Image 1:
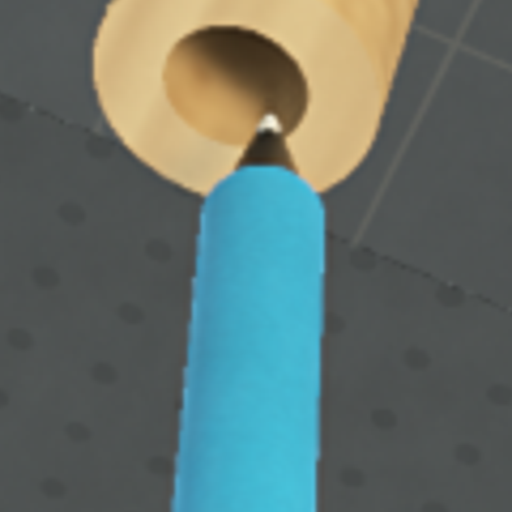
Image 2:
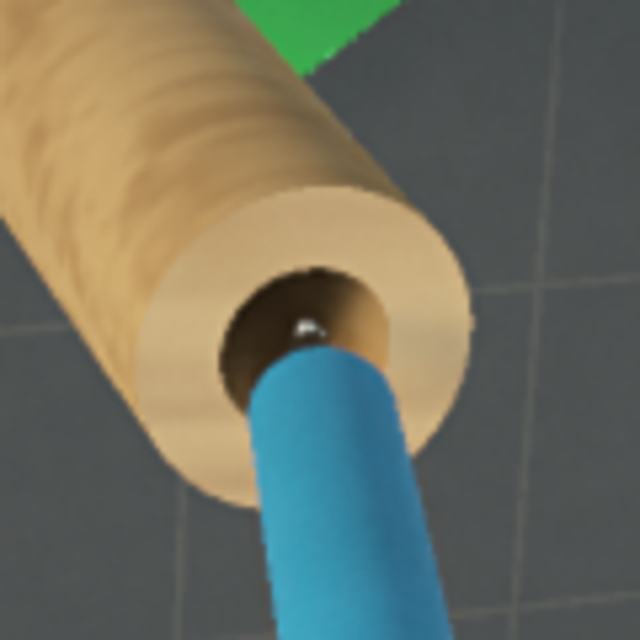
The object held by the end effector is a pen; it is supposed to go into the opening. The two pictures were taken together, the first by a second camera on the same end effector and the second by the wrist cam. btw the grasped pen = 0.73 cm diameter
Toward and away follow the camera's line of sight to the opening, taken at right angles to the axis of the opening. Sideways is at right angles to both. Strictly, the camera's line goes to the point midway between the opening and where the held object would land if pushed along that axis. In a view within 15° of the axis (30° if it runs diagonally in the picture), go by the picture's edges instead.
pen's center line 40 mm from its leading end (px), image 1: (247, 452)
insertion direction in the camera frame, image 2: [-0.37, -0.47, 0.80]
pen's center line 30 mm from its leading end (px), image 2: (346, 541)
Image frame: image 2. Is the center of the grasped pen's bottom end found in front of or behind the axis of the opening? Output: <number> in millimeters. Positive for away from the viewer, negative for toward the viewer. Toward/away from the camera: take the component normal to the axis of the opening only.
-3
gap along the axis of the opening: 3 mm
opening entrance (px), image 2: (305, 350)
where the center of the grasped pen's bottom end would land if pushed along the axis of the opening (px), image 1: (279, 92)
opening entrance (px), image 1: (235, 87)
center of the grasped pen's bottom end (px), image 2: (306, 328)
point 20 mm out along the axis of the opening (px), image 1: (161, 290)
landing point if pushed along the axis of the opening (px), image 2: (288, 306)
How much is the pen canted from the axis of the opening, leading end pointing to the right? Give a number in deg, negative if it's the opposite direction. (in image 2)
9
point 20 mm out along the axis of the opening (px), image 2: (434, 519)
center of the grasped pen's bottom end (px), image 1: (269, 119)
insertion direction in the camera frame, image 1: [0.20, -0.71, 0.68]
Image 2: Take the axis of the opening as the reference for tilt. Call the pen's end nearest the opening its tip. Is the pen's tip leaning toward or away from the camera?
It's leaning away from the camera.
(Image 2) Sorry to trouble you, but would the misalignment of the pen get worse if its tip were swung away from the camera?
Yes
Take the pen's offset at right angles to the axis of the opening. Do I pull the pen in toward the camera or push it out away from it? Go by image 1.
Push it out away from the camera, 1 mm.
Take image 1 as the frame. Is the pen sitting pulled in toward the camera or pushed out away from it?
Pulled in toward the camera, 1 mm.
